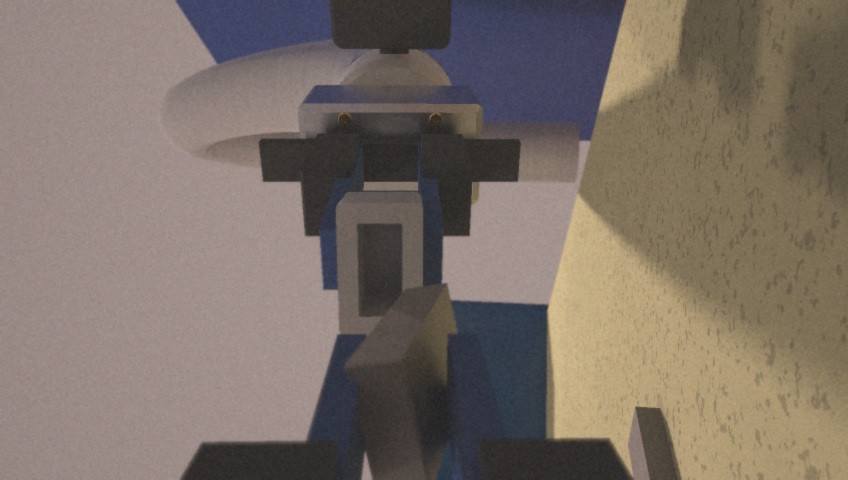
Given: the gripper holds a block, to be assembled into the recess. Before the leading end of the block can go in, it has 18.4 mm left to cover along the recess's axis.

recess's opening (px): (380, 270)
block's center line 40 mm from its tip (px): (389, 426)
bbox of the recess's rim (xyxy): [357, 223, 402, 316]
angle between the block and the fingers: 13°
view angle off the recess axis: 15°
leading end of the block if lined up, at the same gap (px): (376, 293)
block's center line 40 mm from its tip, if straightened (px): (448, 428)
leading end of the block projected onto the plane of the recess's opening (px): (433, 306)

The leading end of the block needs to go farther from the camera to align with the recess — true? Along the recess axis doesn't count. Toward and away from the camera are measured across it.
no

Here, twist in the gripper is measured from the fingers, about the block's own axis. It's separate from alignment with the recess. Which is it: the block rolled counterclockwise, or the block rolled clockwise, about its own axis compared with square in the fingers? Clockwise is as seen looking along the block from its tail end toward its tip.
counterclockwise

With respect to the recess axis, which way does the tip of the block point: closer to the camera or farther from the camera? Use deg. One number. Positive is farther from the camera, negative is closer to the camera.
0

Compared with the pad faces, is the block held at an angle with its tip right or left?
right

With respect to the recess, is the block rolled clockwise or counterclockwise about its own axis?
counterclockwise
